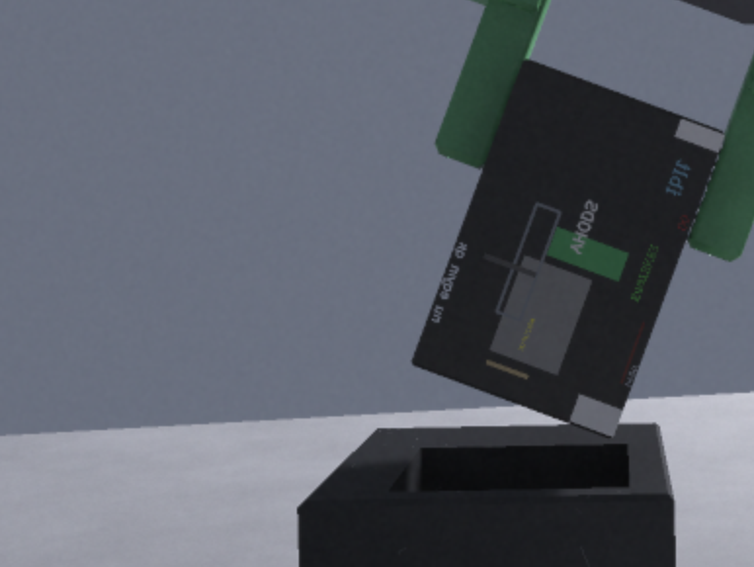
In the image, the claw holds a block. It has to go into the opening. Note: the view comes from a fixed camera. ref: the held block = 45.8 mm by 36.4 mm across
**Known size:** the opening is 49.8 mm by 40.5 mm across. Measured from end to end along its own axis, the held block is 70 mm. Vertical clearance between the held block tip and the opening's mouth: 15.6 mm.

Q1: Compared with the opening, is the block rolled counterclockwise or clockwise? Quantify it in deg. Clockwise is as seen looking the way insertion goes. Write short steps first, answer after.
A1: Across its tip, its midline runs from (426, 356) to (608, 424)
Matched to the opening, that would run from (426, 356) to (608, 424)
So it's rolled about 0°
Final answer: 0°
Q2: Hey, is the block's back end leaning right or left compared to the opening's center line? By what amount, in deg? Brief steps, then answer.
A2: Tip at (517, 390)
50 mm back along its center line: (593, 184)
If it were straight, that would be at (511, 170)
The difference has a component of 81.4 px right
At about 4.39 px/mm, that's 81.4 / 4.39 = 18.5 mm
Its back end leans asin(18.5 / 50) = 22° that way, so its tip points left
Final answer: Right, 22°
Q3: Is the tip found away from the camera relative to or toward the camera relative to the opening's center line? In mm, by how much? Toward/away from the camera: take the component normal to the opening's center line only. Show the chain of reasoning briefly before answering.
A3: Tip at (517, 390), opening at (516, 466)
Gap along the axis ≈ 15.6 mm
Pushed straight in, it lands at (518, 458)
Its miss has a component of 7.3 px away from the camera
Scale that way ≈ 1.04 px/mm
Offset = 7.3 / 1.04 = 7.0 mm
Final answer: Away, 7.0 mm
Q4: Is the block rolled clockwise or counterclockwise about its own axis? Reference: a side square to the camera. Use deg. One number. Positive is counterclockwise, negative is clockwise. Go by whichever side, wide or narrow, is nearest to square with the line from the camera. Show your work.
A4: Across its tip, its midline runs from (426, 356) to (608, 424)
Square to the camera, that would run from (425, 356) to (608, 424)
So it's rolled about 1° clockwise
Final answer: -1
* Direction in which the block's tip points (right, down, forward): [-0.35, 0.94, -0.01]
